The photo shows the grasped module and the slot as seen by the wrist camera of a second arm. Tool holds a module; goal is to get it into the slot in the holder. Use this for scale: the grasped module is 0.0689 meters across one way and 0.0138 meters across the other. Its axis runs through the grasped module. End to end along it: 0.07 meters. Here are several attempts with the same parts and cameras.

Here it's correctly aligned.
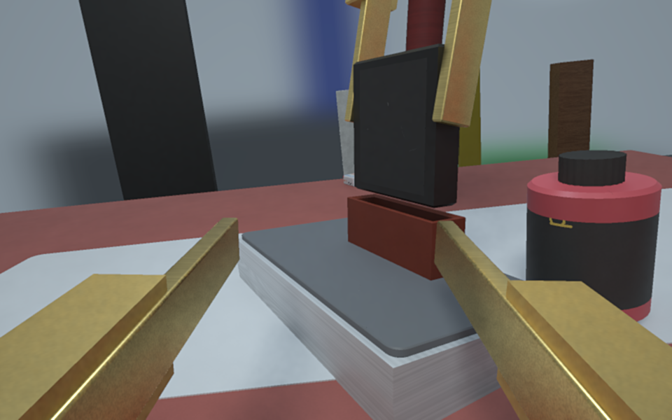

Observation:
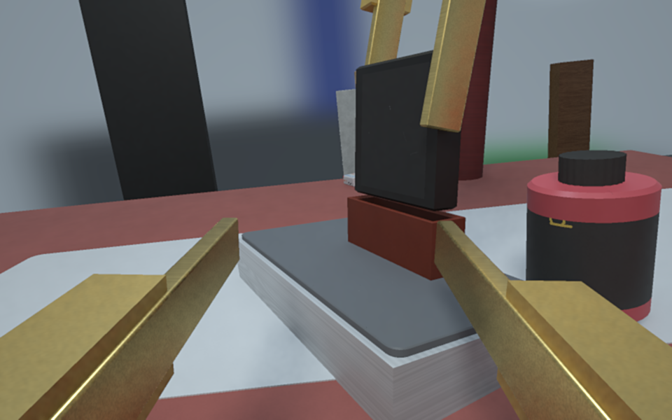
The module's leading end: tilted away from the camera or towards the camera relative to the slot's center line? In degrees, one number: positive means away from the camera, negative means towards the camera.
-2

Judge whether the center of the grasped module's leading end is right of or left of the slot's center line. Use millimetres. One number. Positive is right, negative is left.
0

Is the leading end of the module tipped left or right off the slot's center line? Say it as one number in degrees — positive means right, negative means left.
-1

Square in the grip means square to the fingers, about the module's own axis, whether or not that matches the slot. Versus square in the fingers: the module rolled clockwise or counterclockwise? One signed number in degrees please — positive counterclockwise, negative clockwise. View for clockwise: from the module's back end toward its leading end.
10
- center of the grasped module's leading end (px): (399, 199)
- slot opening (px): (399, 205)
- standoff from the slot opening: 3 mm

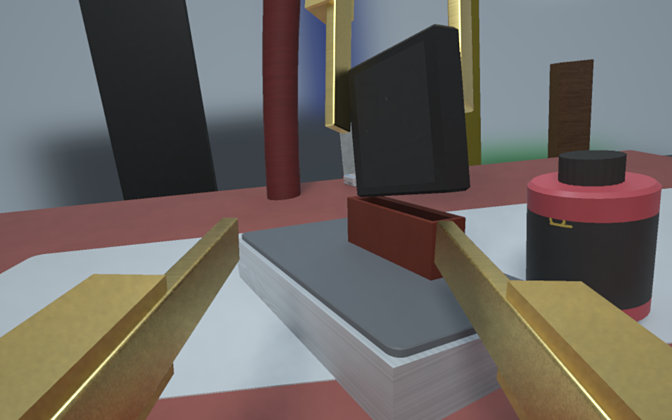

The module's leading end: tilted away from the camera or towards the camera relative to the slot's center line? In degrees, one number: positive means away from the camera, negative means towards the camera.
-9

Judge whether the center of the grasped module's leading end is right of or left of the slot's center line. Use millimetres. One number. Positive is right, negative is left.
4

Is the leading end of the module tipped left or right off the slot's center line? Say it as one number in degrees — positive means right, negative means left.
5

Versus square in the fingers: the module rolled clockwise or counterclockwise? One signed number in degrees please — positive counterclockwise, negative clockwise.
-27
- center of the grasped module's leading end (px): (407, 194)
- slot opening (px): (399, 205)
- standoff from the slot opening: 8 mm

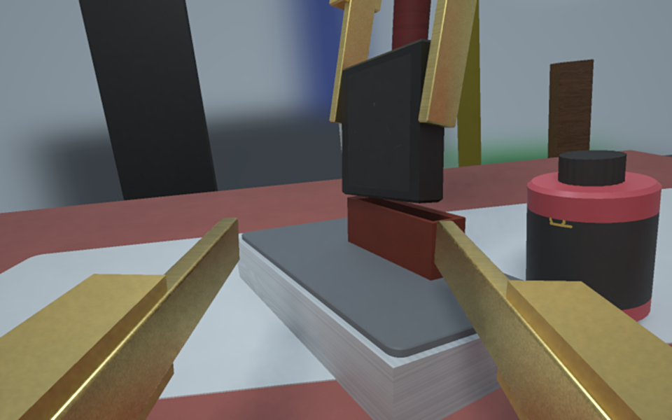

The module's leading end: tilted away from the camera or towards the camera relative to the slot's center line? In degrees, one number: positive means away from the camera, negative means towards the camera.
-6

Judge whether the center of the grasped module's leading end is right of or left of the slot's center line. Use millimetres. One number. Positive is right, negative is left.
-7

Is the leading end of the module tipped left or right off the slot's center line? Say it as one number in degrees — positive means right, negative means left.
0

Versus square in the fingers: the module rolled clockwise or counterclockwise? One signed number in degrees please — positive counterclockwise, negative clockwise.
-2
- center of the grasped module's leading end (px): (386, 197)
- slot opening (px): (399, 205)
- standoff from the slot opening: 5 mm

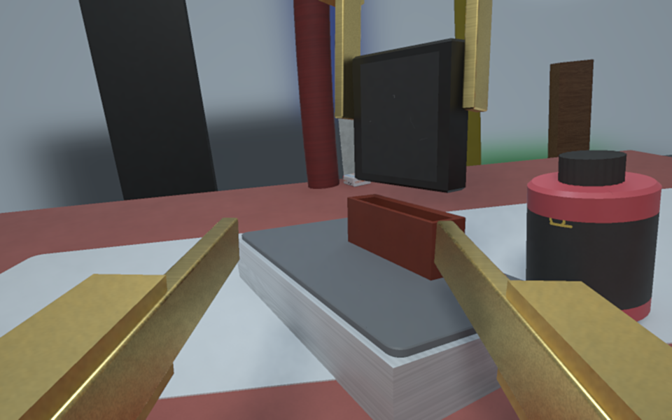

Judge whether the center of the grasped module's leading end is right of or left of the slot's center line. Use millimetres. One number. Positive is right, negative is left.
3

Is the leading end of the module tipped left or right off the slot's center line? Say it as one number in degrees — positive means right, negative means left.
1

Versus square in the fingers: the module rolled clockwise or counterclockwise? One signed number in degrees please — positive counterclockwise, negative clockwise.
-14
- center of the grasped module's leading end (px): (404, 184)
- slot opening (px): (399, 205)
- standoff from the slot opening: 9 mm

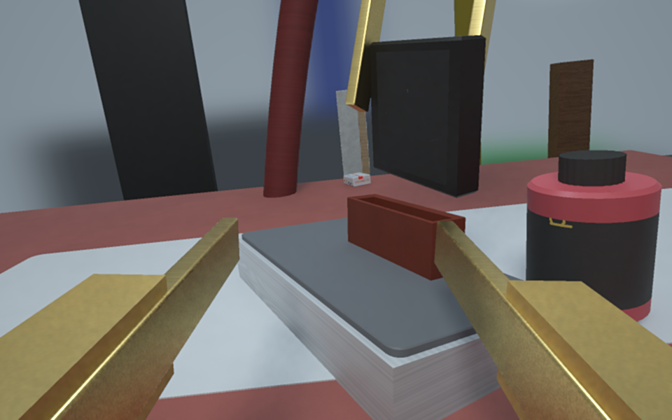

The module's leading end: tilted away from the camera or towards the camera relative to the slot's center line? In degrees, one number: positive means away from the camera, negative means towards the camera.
9

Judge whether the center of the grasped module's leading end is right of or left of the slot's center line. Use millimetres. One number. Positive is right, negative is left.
11

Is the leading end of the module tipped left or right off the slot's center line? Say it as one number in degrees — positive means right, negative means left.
1

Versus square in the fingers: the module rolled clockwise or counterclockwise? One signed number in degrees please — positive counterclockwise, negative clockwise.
-29
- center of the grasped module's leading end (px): (420, 179)
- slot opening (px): (399, 205)
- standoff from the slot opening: 12 mm

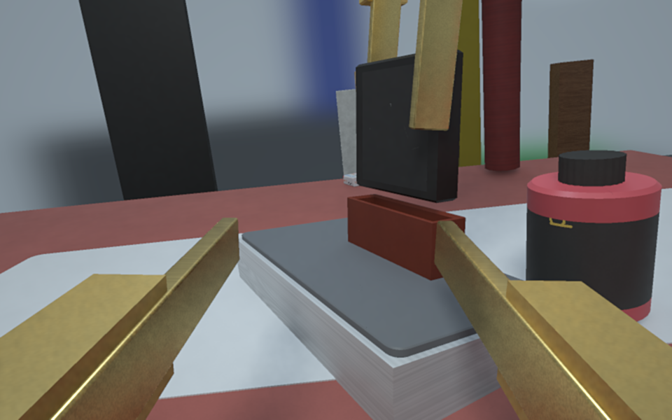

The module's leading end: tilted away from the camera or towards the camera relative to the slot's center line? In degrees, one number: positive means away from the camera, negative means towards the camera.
0

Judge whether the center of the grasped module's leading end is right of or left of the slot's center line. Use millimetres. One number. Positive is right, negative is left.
1

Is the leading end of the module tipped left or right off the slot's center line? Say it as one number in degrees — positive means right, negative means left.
0

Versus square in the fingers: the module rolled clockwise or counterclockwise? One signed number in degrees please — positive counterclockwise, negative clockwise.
18
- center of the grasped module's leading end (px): (401, 192)
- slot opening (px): (399, 205)
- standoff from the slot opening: 5 mm

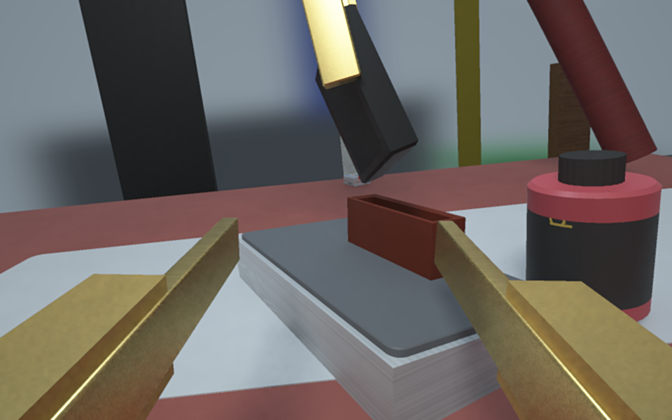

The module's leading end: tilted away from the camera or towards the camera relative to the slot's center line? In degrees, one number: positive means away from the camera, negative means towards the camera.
-13

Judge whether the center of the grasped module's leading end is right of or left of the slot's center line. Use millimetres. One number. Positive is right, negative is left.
-6

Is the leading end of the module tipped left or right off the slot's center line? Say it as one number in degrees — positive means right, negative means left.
25

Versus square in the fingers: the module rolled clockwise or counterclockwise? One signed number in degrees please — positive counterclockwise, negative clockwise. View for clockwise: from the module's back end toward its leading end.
19
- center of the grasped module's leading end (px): (387, 167)
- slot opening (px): (399, 205)
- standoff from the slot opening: 21 mm
